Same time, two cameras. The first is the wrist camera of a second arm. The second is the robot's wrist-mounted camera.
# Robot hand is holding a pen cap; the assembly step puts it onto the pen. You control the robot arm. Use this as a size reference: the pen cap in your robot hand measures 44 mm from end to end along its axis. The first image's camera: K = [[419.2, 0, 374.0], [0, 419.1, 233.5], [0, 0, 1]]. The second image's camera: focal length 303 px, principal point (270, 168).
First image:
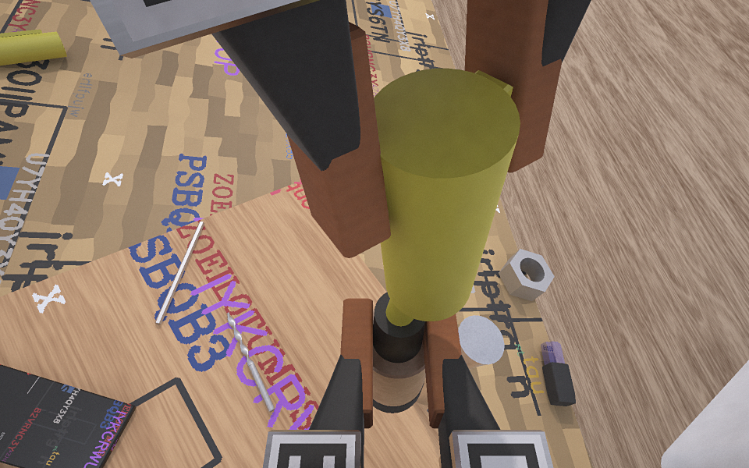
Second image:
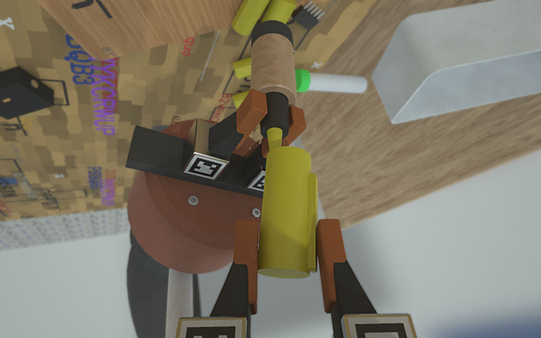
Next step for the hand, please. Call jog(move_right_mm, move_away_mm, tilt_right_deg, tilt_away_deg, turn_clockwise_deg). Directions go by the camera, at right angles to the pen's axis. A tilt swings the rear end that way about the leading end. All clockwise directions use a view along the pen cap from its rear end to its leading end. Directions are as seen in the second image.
jog(-5.4, -1.4, 5, 0, 0)
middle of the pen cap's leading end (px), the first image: (428, 280)
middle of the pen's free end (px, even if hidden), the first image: (403, 291)
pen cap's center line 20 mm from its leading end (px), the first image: (432, 229)
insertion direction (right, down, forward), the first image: [0.00, 0.56, 0.83]
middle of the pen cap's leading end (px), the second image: (288, 157)
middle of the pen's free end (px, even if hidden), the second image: (275, 154)
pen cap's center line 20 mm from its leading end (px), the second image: (286, 204)
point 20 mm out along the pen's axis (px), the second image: (276, 201)
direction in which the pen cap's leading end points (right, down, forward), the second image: [0.07, -0.87, 0.48]
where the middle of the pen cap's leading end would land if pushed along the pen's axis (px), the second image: (288, 155)
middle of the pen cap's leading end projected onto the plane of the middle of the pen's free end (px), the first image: (427, 282)
